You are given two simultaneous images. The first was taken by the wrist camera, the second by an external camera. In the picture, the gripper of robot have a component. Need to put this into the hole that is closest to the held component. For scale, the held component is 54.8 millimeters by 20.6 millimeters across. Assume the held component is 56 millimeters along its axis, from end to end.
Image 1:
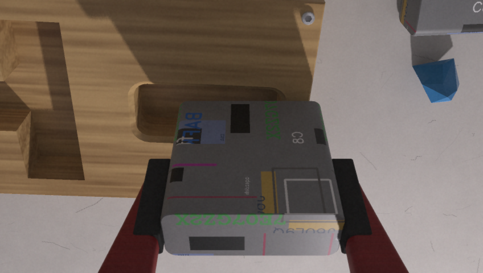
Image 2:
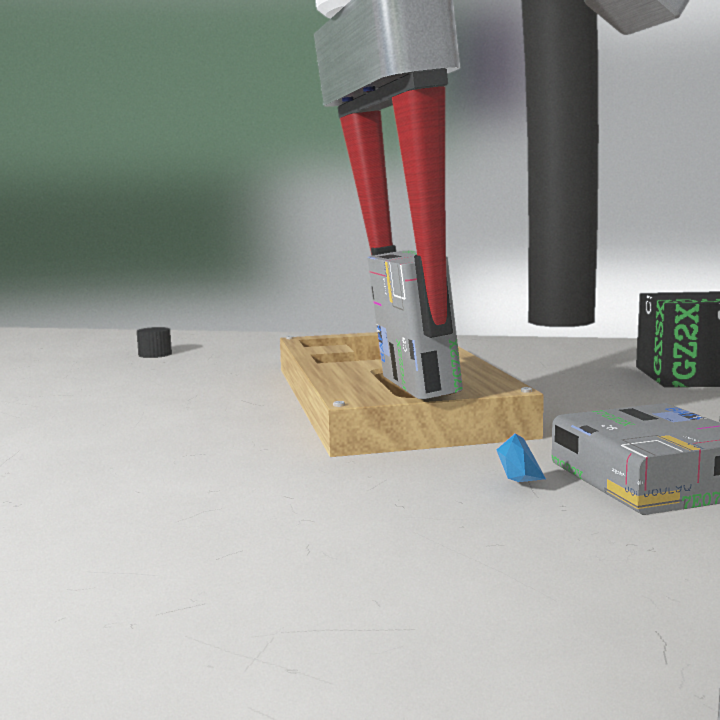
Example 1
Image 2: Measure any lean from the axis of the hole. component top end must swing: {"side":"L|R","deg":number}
{"side":"R","deg":6}

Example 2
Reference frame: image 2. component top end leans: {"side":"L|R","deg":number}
{"side":"L","deg":6}

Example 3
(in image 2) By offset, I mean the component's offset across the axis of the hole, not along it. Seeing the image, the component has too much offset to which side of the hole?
The right

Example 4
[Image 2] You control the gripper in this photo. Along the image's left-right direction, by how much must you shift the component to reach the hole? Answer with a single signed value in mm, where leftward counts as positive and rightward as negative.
+4.4 mm

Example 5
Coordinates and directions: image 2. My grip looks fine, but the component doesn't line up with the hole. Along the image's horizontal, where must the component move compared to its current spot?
To the left of it.

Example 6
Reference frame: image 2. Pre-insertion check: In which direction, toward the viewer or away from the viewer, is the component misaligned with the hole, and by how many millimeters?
Toward the viewer, 16.2 mm
